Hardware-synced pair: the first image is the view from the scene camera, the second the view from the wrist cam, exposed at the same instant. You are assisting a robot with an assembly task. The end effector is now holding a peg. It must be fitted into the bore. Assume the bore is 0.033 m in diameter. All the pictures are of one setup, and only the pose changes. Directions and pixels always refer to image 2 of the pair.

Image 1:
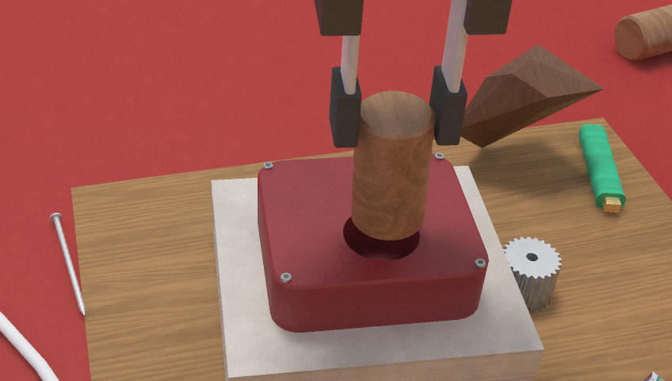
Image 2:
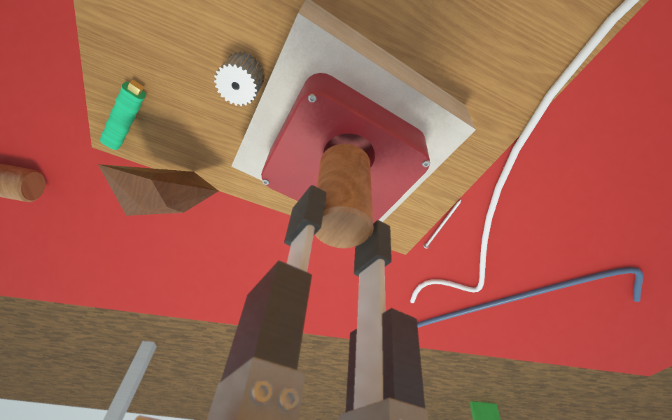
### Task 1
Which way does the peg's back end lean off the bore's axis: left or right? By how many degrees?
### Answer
1.8° right
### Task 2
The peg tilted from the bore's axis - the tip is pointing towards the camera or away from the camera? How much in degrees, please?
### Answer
1.1° towards
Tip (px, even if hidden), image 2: [345, 163]
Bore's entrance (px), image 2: [348, 156]
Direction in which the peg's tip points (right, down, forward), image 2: [0.03, -0.72, 0.70]
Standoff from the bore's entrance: 0.84 cm

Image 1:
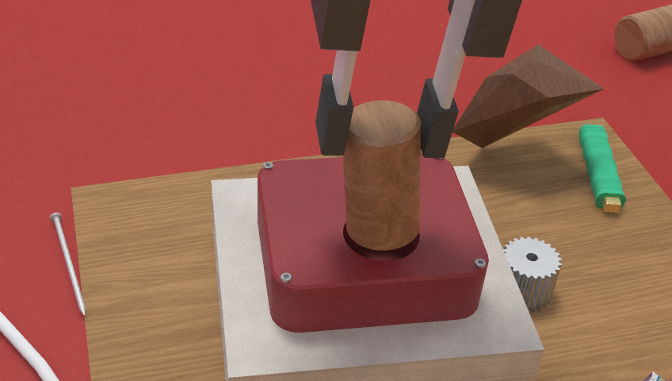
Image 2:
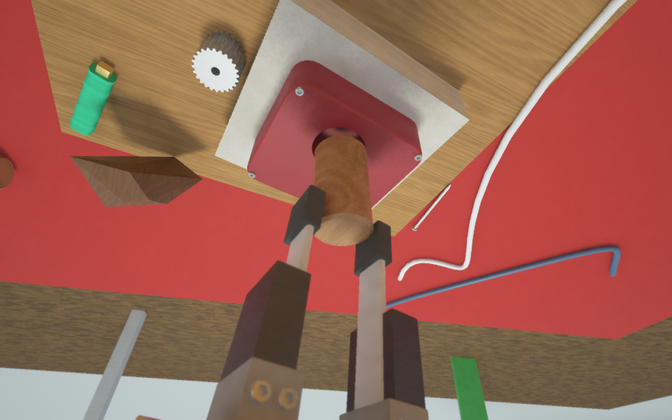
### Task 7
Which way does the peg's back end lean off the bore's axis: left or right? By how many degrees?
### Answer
3.2° right
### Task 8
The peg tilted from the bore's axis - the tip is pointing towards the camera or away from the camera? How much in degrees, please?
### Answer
5.6° towards
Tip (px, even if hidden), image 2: [340, 153]
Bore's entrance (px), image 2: [338, 150]
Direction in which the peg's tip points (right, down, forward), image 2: [-0.02, -0.83, 0.55]
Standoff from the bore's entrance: 0.48 cm

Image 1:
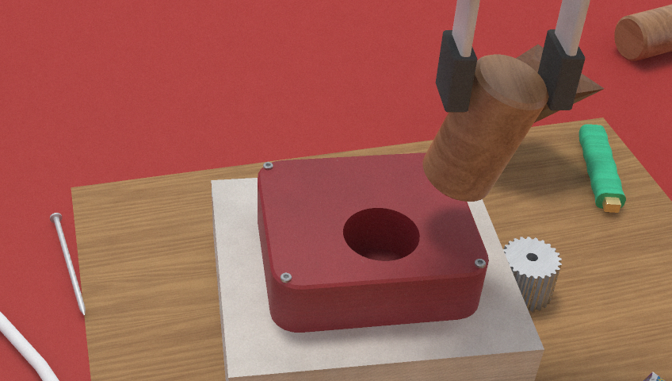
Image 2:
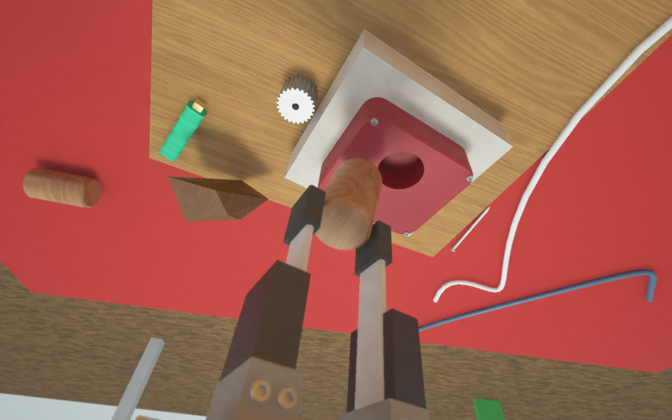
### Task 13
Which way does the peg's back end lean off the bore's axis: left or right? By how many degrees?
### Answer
6.8° left
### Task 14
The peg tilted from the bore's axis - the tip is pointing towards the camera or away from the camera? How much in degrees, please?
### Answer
14.2° away
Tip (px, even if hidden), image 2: [358, 180]
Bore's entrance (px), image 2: [400, 171]
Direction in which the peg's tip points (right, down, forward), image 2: [0.21, -0.51, 0.83]
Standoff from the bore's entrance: 2.46 cm

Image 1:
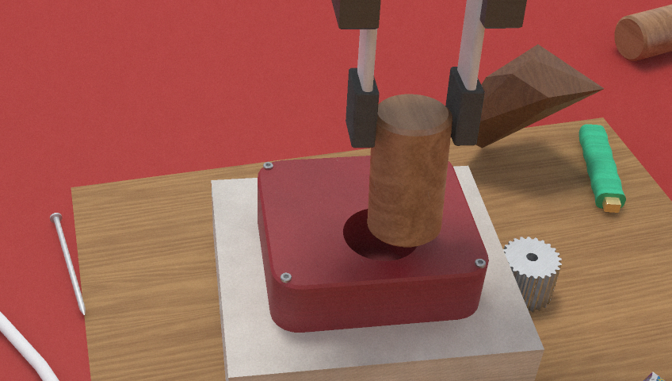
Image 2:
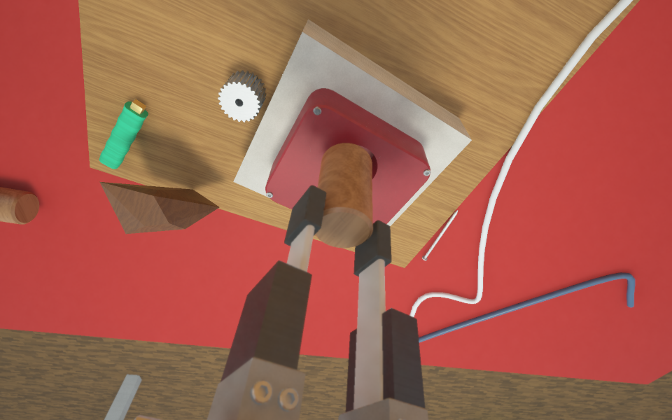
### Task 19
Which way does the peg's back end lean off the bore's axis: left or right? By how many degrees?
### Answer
2.1° left
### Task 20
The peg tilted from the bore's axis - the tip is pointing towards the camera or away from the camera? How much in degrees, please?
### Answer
5.9° towards
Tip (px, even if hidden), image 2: [346, 162]
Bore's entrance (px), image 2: [352, 167]
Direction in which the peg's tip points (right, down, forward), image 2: [0.05, -0.73, 0.68]
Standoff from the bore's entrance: 0.87 cm
